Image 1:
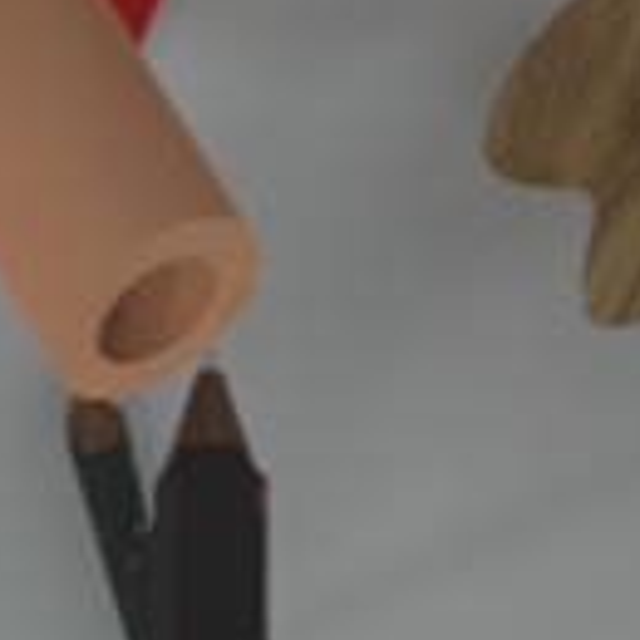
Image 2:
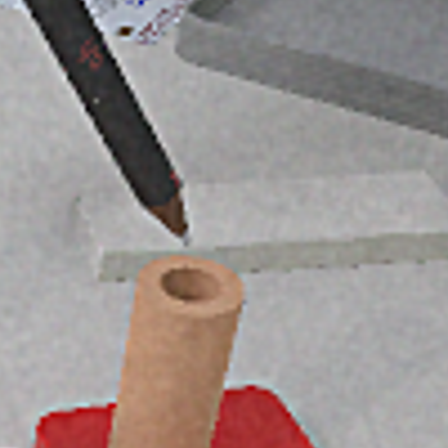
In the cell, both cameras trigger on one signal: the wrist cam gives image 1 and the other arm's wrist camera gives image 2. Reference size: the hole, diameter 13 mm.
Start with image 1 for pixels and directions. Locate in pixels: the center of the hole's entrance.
(157, 312)
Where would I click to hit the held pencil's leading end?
(209, 350)
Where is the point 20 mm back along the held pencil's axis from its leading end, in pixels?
(209, 520)
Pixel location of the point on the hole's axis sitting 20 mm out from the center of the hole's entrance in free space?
(265, 486)
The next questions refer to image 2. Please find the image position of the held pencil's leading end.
(188, 243)
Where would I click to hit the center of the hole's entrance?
(191, 285)
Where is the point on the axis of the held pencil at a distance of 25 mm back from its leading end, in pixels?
(139, 157)
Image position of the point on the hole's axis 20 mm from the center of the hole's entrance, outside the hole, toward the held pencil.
(208, 199)
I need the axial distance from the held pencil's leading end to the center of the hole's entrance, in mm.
7.7
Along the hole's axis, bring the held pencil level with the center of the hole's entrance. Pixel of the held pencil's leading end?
(181, 275)
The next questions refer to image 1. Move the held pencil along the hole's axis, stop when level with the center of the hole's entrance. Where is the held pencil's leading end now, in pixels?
(168, 283)
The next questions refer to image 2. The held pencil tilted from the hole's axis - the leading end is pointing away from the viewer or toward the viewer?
Away
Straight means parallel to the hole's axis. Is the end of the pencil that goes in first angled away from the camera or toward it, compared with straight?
away
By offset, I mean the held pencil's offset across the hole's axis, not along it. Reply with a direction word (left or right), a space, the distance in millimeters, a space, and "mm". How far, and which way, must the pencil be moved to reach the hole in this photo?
right 2.2 mm
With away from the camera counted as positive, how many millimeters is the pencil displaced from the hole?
2.9 mm
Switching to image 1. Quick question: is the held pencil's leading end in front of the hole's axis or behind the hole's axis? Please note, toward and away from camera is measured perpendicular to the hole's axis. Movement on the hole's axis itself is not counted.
In front
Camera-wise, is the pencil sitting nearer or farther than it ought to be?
nearer
